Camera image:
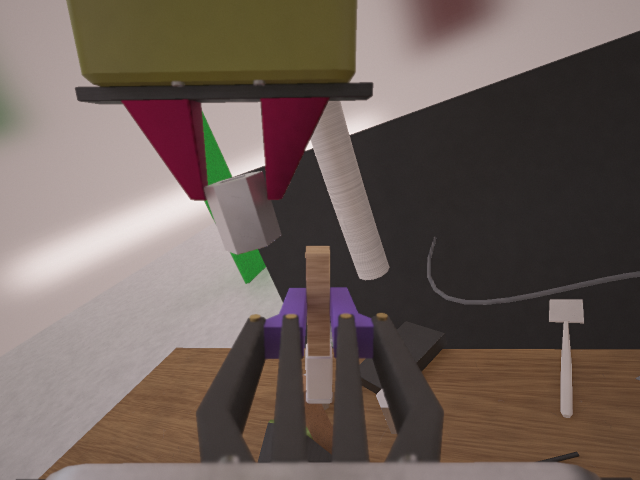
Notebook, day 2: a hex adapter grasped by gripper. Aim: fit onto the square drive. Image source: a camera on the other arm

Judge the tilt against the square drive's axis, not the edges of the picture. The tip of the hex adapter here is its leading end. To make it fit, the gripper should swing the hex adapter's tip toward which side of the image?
Left
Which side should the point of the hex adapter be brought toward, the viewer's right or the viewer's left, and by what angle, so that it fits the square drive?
The viewer's left, 14°
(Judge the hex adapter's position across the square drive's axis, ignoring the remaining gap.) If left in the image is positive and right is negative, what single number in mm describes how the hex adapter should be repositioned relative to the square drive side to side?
-33.9 mm
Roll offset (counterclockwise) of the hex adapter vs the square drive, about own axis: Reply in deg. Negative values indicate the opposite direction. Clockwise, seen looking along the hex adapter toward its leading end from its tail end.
7
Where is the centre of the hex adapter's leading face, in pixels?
(253, 243)
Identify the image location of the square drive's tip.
(317, 249)
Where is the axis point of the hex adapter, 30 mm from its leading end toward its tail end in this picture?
(235, 188)
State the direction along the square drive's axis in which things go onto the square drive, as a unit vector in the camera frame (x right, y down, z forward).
[0.01, 0.95, 0.32]
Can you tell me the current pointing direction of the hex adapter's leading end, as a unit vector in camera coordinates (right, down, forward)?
[0.25, 0.91, 0.32]
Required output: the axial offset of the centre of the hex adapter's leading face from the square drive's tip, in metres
0.0037 m
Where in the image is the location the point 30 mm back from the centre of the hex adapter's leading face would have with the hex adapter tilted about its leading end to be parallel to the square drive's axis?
(249, 186)
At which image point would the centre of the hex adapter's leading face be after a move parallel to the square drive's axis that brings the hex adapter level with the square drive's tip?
(254, 249)
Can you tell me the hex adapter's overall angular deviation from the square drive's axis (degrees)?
14°
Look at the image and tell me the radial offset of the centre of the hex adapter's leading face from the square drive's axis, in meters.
0.0341 m
